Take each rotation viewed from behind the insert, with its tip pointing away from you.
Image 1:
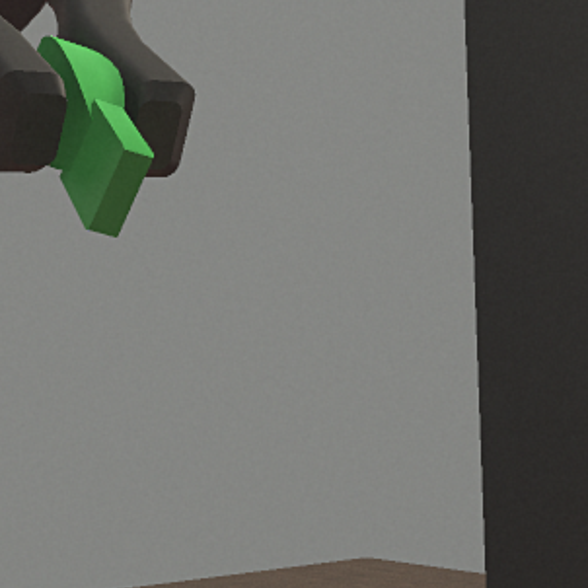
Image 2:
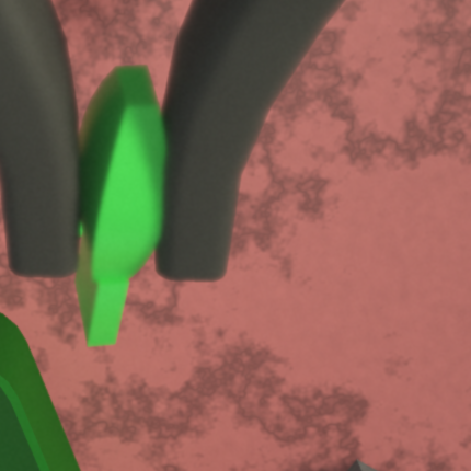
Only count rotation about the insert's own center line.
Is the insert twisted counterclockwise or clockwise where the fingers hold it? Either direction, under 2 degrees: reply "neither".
counterclockwise
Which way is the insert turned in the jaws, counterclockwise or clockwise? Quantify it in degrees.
11 degrees counterclockwise
